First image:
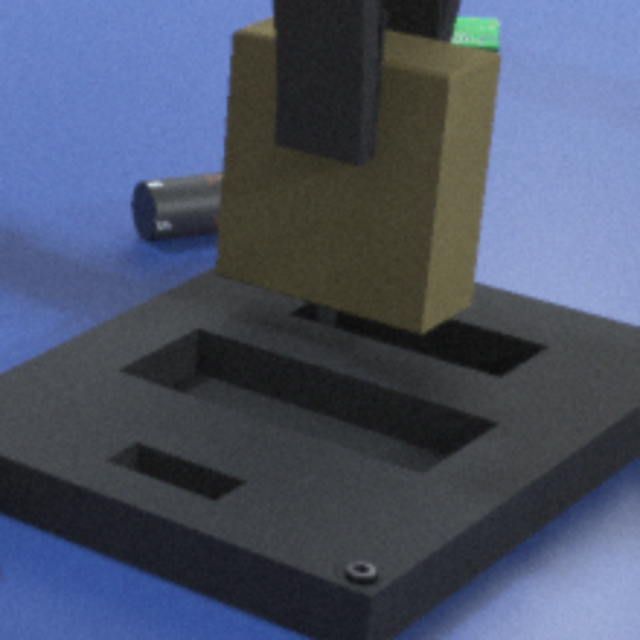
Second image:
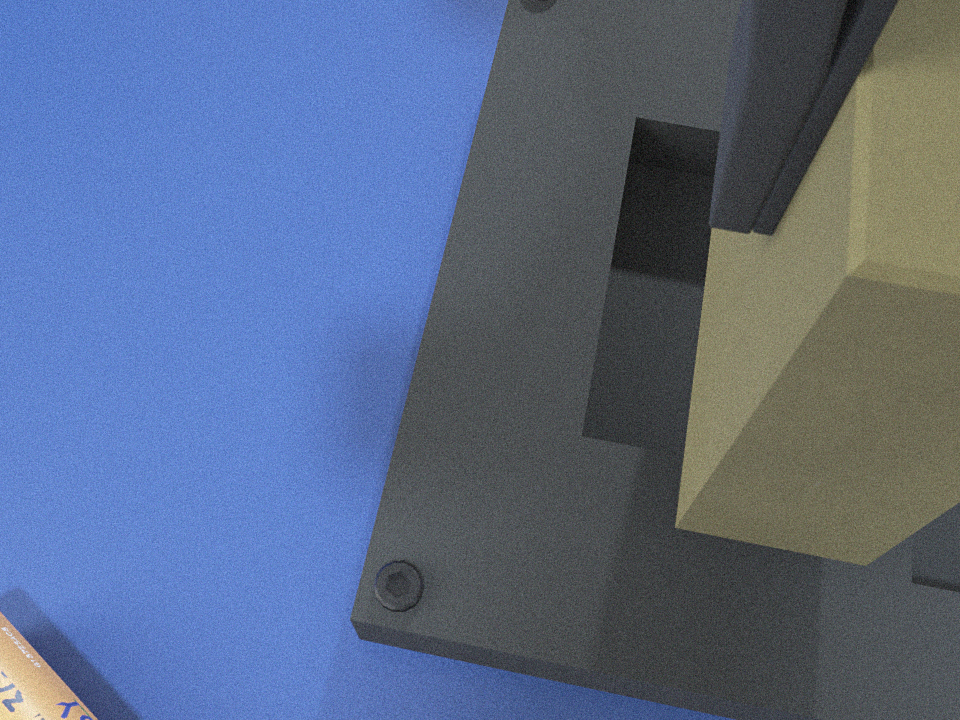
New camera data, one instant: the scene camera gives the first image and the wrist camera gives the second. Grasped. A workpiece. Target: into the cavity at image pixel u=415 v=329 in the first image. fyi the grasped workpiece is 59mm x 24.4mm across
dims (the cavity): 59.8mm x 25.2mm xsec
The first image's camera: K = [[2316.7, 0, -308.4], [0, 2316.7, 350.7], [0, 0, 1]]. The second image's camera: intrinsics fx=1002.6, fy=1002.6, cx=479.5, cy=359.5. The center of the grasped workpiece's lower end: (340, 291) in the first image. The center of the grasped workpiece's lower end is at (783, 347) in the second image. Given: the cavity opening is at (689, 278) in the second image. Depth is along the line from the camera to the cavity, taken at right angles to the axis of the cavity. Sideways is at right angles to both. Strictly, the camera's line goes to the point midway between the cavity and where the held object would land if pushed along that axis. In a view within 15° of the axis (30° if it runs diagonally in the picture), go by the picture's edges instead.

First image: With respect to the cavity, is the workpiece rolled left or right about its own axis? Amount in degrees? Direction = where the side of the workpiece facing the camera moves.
0°

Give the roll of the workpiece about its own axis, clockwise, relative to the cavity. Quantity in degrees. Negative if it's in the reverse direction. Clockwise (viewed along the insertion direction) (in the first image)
0

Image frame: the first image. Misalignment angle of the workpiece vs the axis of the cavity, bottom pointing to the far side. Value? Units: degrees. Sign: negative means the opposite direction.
0
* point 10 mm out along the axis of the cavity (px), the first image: (419, 293)
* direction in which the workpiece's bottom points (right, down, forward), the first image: [0.03, 0.91, 0.41]
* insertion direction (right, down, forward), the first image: [0.03, 0.91, 0.41]
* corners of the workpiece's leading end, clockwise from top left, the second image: (723, 171), (871, 196), (856, 559), (681, 524)
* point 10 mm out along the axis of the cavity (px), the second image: (703, 244)
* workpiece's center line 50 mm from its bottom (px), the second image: (933, 118)
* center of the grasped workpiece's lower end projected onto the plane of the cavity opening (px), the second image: (763, 378)
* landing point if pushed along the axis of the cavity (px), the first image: (337, 329)
